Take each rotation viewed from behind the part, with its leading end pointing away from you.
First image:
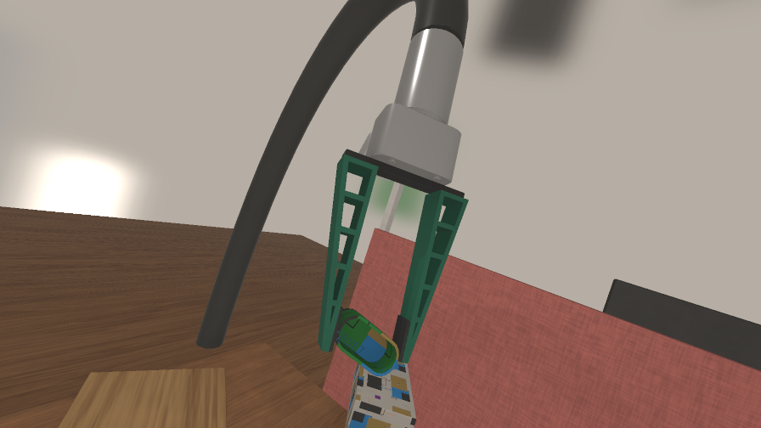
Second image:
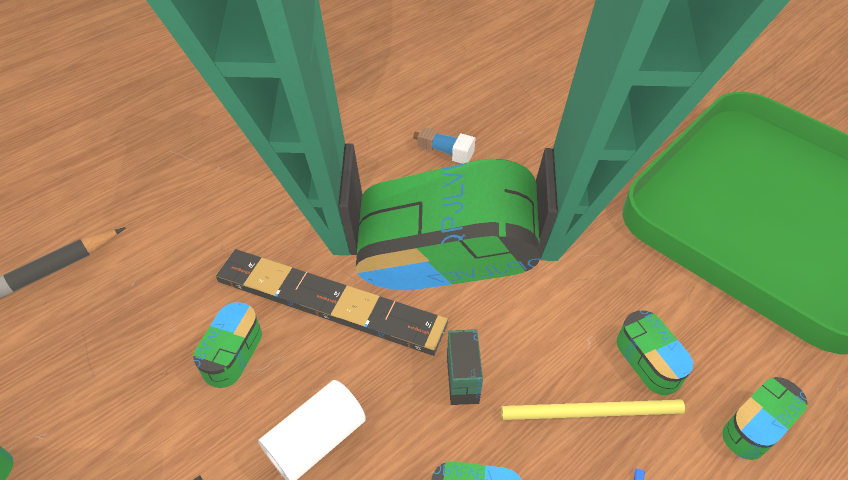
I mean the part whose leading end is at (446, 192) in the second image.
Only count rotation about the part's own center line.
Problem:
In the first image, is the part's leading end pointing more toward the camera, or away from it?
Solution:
Toward
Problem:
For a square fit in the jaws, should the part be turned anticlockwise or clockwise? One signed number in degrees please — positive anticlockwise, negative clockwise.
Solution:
-25
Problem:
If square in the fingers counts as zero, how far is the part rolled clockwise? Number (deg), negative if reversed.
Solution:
-25
